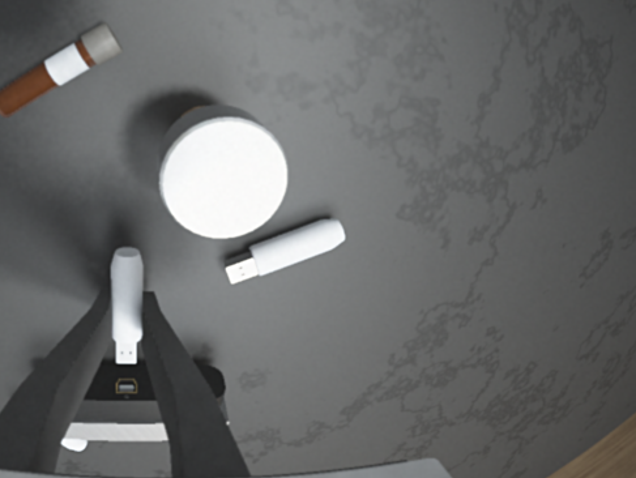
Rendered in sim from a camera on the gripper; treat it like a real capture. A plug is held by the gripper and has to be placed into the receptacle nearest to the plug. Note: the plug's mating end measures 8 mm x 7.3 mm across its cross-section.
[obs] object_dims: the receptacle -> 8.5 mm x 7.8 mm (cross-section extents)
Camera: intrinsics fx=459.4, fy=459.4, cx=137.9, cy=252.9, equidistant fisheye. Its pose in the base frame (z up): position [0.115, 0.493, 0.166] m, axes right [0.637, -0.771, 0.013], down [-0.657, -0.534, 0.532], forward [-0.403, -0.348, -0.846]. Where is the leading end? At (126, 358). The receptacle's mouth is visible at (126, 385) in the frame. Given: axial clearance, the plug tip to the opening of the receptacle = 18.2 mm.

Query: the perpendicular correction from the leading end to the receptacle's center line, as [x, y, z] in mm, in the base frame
[0.0, 0.0, 0.0]
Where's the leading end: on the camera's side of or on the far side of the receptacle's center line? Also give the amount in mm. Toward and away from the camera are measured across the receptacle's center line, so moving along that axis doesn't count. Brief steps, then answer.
Leading end at (126, 358), receptacle at (126, 385)
Gap along the axis ≈ 18.2 mm
Pushed straight in, it lands at (126, 385)
Its miss has a component of 0.0 px away from the camera
Scale that way ≈ 1.61 px/mm
Offset = 0.0 / 1.61 = 0.0 mm
=> 0.0 mm
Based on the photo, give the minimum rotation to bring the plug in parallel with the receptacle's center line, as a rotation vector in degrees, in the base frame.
[5, -6, 0]
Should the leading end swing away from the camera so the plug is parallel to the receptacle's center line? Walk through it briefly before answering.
Leading end at (126, 358)
50 mm back along its center line: (127, 253)
If it were straight, that would be at (126, 261)
The difference has a component of 9.2 px away from the camera
At about 1.44 px/mm, that's 9.2 / 1.44 = 6.4 mm
Its rear end leans asin(6.4 / 50) = 7° that way, so its leading end points towards the camera
=> Yes
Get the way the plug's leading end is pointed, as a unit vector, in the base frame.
[-0.78, -0.62, 0.13]
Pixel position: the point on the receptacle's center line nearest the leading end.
(126, 358)
